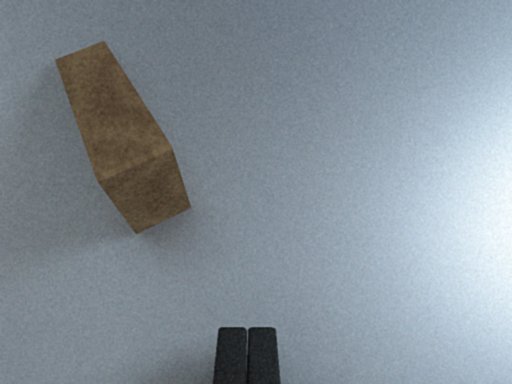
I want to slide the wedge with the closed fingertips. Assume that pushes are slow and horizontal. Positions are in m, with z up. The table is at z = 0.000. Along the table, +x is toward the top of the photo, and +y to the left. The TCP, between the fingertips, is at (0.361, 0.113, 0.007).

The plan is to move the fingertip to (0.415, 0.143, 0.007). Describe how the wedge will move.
It slides along with almost no turn.

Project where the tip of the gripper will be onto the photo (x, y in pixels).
(168, 199)
